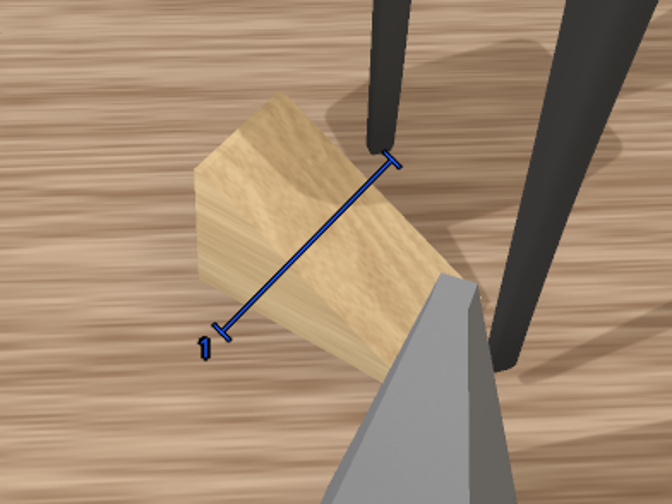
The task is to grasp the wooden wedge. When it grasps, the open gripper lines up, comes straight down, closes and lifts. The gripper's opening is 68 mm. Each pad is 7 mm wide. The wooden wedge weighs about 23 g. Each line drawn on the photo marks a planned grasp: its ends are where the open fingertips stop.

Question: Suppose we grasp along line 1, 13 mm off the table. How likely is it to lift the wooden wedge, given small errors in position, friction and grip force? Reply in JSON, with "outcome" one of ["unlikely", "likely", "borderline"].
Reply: {"outcome": "likely"}
